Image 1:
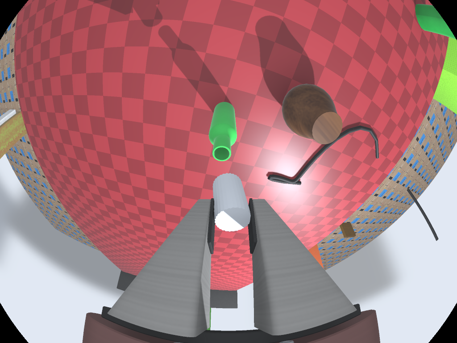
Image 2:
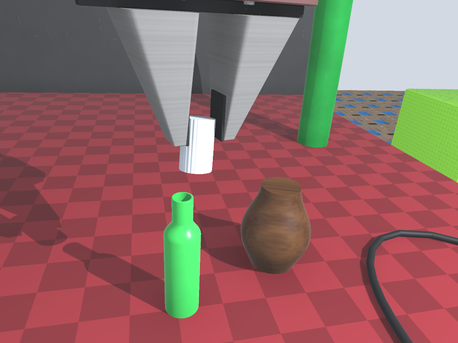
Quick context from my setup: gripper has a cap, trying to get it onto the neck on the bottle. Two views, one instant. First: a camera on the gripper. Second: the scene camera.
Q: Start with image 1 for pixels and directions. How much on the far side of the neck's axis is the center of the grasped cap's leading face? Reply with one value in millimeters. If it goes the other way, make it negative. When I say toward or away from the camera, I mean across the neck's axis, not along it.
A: +9.2
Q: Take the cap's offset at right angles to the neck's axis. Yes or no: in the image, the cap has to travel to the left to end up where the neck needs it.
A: Yes
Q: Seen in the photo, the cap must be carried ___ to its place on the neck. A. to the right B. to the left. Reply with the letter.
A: B
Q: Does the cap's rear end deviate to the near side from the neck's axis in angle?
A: Yes
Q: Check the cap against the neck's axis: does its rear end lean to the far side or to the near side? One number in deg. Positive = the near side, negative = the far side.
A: +8.4
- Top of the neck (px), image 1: (221, 153)
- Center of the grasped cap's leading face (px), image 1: (227, 185)
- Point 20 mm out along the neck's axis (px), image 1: (220, 172)
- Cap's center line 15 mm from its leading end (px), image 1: (229, 201)
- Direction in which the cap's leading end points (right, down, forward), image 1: [-0.11, -0.53, 0.84]
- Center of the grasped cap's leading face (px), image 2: (195, 169)
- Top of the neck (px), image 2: (182, 196)
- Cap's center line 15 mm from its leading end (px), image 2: (197, 143)
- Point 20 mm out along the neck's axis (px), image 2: (182, 167)
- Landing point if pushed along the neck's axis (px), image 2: (194, 202)
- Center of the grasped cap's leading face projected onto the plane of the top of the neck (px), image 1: (227, 164)
